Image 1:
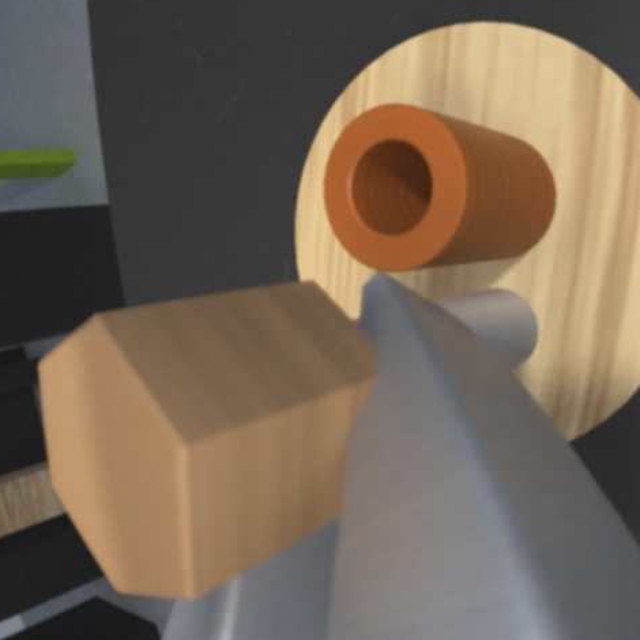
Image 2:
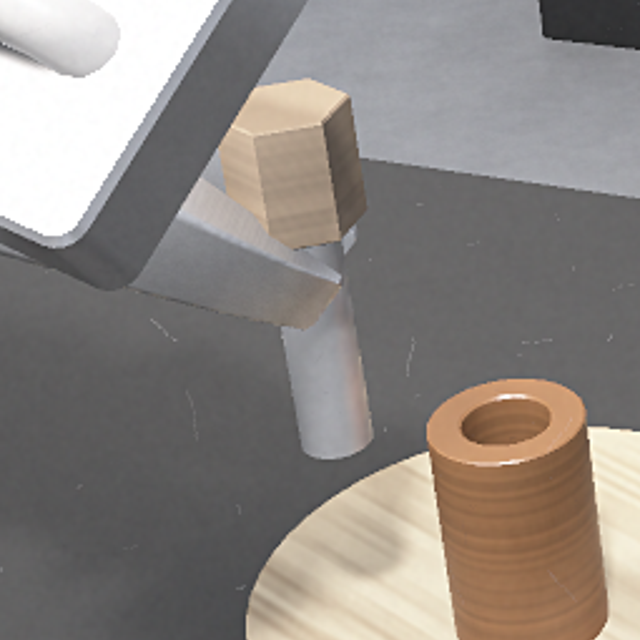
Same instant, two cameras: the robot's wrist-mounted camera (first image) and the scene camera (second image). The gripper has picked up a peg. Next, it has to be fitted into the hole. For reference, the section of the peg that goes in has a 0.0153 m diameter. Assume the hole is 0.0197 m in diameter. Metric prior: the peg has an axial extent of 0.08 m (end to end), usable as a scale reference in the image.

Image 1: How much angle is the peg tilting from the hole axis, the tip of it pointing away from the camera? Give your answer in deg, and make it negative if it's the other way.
0
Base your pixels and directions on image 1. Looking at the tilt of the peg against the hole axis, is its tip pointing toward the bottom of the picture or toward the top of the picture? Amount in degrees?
0°
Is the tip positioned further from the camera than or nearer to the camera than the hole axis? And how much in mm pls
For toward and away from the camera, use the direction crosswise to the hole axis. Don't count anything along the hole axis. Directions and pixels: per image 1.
nearer, 21.6 mm
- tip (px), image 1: (500, 329)
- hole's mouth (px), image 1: (388, 187)
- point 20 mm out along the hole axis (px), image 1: (323, 183)
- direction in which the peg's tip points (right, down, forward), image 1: [0.61, -0.21, 0.77]
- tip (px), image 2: (337, 439)
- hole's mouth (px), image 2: (505, 419)
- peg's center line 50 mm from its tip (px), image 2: (303, 234)
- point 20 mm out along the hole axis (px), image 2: (495, 339)
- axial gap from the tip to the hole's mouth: 0.2 mm
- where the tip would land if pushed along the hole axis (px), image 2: (337, 440)
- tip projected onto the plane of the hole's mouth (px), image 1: (500, 329)
